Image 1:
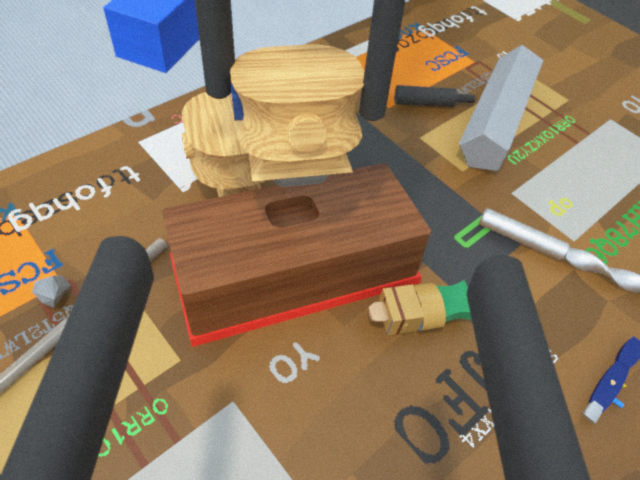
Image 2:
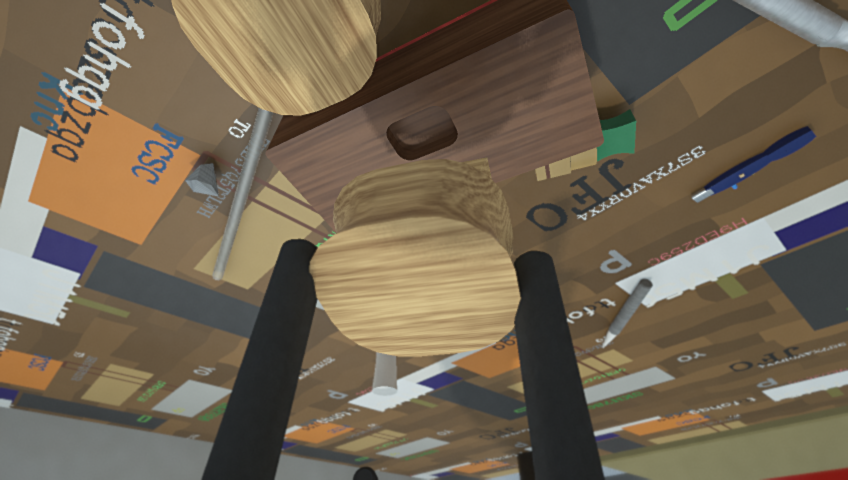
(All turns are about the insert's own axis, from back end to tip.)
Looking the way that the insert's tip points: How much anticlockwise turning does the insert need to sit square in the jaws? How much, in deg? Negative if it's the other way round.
-18.1
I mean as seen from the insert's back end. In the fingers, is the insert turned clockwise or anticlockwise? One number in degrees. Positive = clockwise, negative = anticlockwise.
-18.1
